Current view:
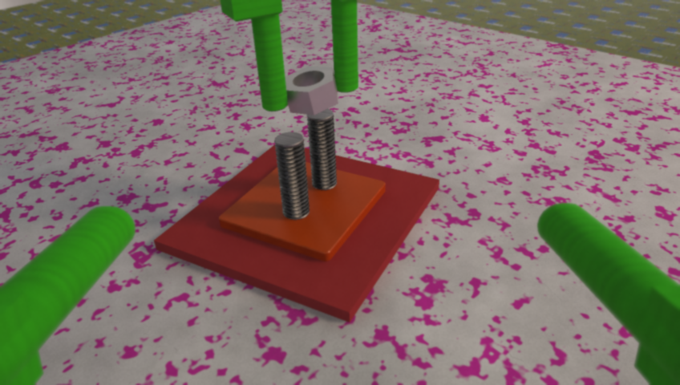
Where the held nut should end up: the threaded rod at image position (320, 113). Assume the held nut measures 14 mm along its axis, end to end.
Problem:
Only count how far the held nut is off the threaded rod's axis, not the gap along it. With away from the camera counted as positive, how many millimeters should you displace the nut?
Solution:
15.6 mm
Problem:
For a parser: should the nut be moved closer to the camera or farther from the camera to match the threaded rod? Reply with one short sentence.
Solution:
It should be moved farther from the camera.
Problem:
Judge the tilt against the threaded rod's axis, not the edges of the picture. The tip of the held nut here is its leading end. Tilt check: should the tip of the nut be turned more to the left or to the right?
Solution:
left
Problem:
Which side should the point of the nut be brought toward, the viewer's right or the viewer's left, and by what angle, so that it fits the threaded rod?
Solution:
The viewer's left, 9°
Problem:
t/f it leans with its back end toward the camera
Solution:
true
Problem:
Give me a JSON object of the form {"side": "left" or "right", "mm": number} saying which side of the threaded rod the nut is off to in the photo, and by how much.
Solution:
{"side": "left", "mm": 2.9}
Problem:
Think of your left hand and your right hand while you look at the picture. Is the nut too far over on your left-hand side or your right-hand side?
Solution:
It's too far over on the left-hand side.
